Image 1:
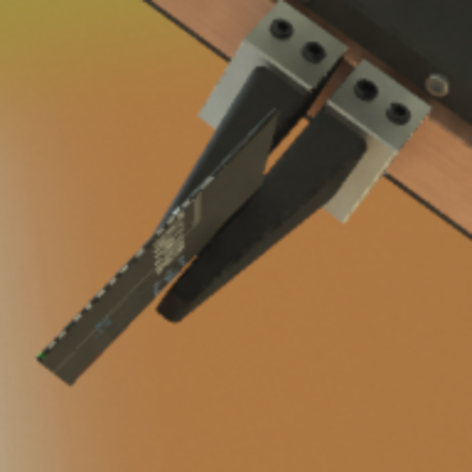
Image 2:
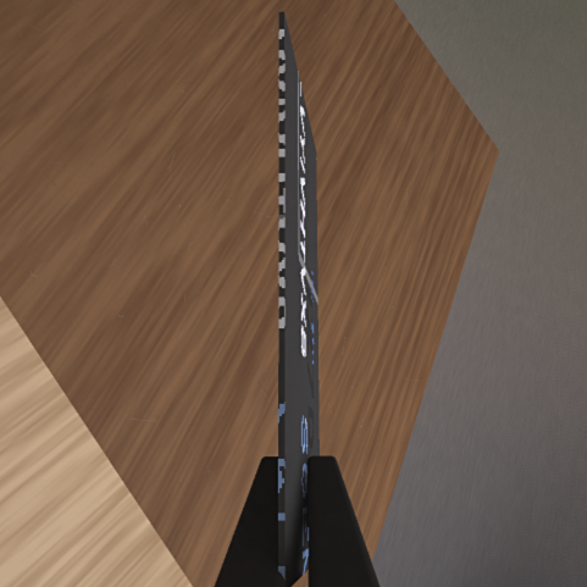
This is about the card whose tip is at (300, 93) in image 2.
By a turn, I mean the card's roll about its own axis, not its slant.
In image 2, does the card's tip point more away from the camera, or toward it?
Away
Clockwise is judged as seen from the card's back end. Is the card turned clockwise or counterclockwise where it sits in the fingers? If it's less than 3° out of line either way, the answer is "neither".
Counterclockwise
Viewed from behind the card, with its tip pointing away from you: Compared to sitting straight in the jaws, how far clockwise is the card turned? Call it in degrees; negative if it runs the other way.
-6
